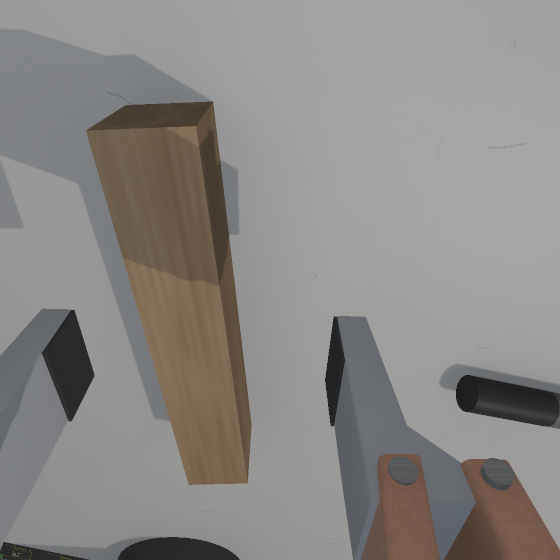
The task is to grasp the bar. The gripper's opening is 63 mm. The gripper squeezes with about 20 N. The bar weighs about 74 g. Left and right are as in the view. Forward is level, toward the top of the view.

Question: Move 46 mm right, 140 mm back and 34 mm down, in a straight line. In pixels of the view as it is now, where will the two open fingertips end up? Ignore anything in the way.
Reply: (271, 500) and (392, 502)

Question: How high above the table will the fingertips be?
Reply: 19 mm

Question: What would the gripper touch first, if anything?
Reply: The bar

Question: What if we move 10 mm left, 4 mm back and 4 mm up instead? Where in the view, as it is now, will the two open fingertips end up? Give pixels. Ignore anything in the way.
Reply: (42, 368) and (289, 373)

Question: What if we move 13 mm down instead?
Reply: (103, 312) and (324, 318)

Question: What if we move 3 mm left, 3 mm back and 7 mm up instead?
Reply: (64, 372) and (317, 377)

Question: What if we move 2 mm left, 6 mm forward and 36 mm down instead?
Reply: (118, 255) and (313, 260)

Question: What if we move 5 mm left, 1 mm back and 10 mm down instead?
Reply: (84, 322) and (308, 327)

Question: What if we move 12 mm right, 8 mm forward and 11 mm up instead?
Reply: (111, 351) and (388, 357)

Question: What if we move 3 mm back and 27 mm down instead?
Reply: (121, 293) and (319, 298)
